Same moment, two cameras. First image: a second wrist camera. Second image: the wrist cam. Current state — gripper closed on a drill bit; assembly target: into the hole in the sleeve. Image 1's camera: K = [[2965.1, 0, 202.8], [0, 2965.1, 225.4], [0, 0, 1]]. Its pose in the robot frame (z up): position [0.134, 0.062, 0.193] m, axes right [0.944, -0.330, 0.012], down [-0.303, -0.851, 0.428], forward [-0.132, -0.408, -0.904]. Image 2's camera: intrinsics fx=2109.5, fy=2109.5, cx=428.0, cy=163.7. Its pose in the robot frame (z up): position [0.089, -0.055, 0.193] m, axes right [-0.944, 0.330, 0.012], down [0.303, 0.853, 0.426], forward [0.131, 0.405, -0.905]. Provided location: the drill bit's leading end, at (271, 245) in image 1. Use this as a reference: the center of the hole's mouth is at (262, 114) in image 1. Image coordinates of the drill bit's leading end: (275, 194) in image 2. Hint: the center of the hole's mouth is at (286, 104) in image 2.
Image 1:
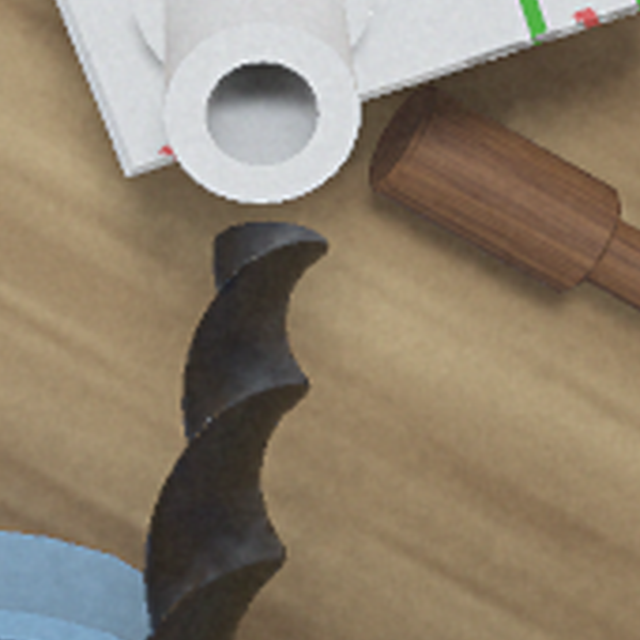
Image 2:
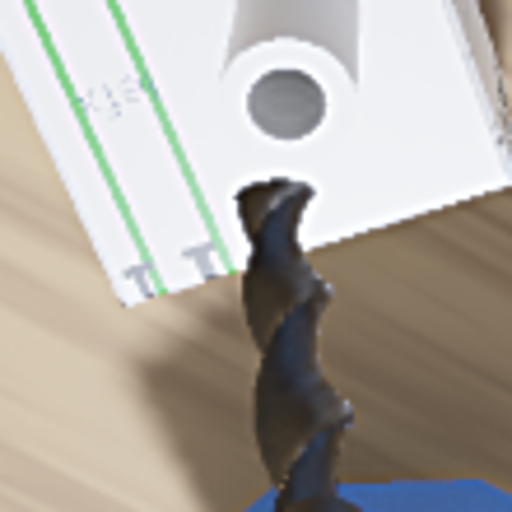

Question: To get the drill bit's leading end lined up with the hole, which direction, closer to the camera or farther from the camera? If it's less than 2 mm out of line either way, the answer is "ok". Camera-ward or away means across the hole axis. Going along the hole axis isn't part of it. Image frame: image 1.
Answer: ok
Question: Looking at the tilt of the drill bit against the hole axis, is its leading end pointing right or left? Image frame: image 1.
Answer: right
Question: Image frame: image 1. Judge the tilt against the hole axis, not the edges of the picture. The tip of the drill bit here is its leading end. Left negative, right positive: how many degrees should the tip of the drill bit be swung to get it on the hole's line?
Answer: -6°
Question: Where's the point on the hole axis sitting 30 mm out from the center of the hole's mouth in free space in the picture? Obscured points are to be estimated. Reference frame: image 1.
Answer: (281, 380)
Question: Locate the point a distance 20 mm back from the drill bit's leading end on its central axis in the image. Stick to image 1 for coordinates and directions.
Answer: (235, 447)
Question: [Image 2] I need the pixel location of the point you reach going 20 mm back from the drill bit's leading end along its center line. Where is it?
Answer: (294, 339)
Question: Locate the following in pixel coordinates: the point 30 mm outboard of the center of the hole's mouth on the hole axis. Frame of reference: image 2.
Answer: (263, 295)
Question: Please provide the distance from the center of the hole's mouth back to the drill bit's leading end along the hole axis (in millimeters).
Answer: 15.8
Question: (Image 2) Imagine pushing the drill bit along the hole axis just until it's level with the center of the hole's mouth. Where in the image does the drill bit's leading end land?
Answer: (286, 102)
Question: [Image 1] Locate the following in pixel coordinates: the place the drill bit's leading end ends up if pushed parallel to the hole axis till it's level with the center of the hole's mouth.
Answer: (261, 116)
